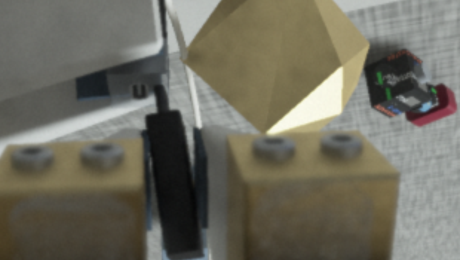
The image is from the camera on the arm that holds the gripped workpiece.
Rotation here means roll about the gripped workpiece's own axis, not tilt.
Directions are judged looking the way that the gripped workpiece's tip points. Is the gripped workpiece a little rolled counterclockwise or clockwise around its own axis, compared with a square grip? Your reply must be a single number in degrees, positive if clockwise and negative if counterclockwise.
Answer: -6.7
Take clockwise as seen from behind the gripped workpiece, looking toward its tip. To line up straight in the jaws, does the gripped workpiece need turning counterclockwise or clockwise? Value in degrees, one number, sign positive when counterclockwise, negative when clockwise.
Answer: -6.7
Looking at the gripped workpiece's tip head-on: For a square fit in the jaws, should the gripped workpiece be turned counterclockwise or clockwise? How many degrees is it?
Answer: 6.7° counterclockwise
